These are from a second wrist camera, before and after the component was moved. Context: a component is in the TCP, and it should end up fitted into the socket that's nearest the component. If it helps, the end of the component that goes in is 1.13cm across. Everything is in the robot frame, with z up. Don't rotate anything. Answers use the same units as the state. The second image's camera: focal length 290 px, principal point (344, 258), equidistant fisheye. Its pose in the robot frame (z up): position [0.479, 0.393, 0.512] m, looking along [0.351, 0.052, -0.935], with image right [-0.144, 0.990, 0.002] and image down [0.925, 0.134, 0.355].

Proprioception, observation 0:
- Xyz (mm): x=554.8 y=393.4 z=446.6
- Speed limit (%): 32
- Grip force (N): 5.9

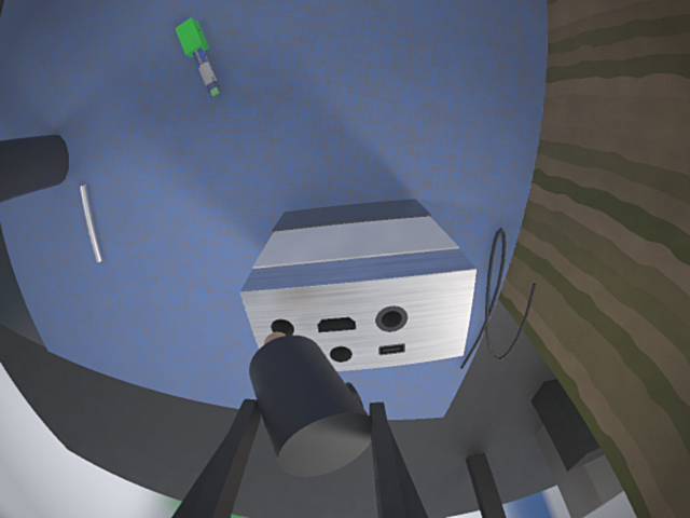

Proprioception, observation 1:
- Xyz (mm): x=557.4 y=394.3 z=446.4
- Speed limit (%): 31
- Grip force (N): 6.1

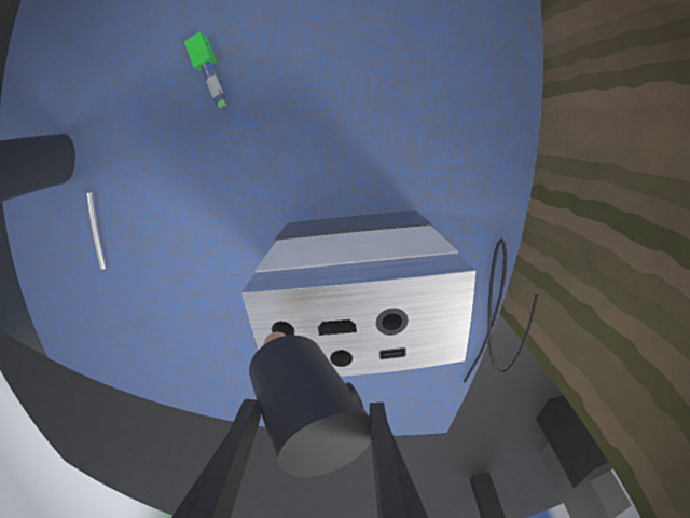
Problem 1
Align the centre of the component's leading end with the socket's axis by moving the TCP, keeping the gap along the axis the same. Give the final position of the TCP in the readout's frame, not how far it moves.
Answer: x=562.5 y=394.9 z=446.4
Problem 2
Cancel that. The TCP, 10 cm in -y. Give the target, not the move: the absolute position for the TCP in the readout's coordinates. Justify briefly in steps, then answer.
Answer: Now at x=557.4 y=394.3 z=446.4
Move by x=0.0 y=-100.0 z=0.0
x: 557.4 + 0.0 = 557.4
y: 394.3 - 100.0 = 294.3
z: 446.4 + 0.0 = 446.4
Answer: x=557.4 y=294.3 z=446.4
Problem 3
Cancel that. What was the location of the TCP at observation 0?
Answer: x=554.8 y=393.4 z=446.6
